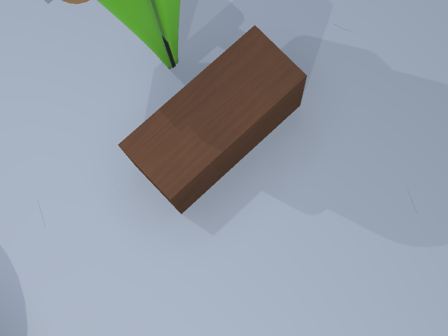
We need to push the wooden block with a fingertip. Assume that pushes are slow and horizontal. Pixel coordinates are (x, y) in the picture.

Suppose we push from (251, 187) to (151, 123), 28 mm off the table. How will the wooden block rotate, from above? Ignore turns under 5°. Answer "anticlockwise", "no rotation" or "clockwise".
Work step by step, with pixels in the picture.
In the picture, it goes mostly left.
The center of mass is at (216, 123). Projected to the push's height, it's at (215, 118).
The push's line passes below the center of mass.
Pushing left, below the center of mass, turns it clockwise.
Answer: clockwise
